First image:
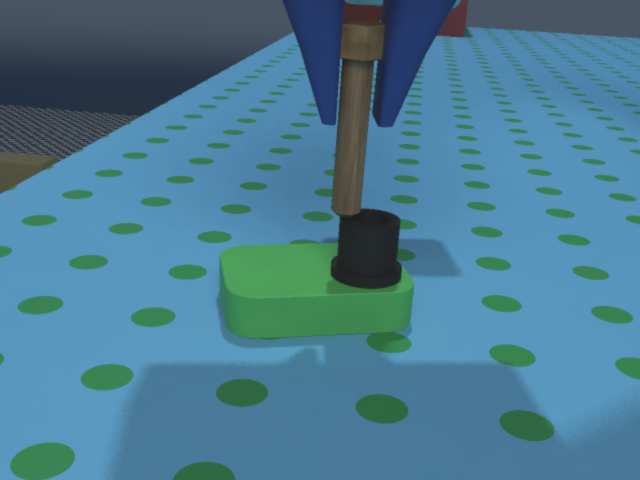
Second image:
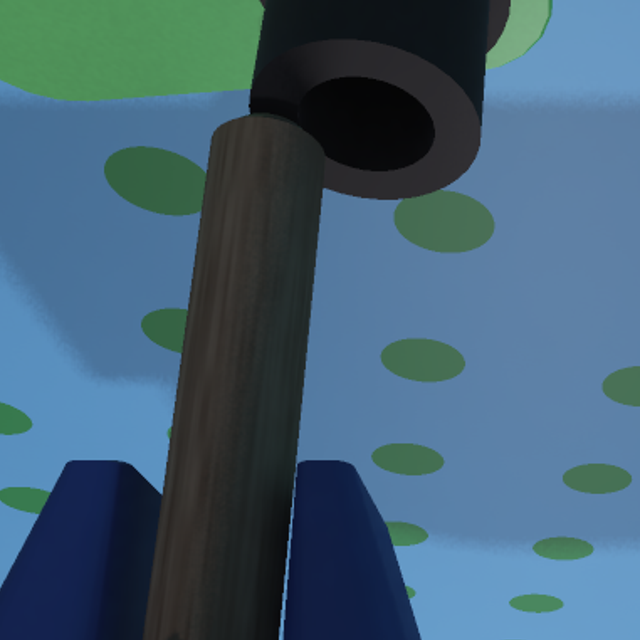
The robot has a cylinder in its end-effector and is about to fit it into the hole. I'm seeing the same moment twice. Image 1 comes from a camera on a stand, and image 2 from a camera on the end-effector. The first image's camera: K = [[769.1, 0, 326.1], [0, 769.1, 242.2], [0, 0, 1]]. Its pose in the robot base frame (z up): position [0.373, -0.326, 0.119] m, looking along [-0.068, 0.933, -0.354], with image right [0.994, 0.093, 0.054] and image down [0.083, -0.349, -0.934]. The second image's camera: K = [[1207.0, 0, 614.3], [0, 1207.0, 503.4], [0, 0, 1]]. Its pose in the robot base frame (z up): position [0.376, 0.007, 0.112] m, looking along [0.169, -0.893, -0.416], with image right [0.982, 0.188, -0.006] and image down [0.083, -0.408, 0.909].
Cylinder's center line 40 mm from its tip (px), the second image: (220, 564)
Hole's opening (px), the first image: (370, 218)

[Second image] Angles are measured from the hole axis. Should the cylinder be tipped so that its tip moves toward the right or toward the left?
Its tip should move toward the right.
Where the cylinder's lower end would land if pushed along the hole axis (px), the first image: (345, 217)

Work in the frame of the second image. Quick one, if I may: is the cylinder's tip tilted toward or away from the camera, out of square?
Toward
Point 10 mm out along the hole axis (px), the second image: (356, 216)
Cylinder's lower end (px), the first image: (345, 213)
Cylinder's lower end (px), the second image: (270, 136)
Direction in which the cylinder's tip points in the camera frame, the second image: [0.00, -0.94, 0.34]
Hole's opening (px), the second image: (366, 126)
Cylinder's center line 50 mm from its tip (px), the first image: (357, 63)
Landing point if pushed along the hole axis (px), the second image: (272, 124)
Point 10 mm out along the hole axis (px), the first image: (372, 189)

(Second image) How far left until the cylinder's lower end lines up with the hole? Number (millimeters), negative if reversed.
-8

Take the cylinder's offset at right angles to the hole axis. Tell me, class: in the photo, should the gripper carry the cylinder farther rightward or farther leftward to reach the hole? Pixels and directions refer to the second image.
It should carry it farther rightward.

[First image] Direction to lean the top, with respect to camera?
Away from the camera.

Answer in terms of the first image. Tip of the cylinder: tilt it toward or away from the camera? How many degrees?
Toward, 4°
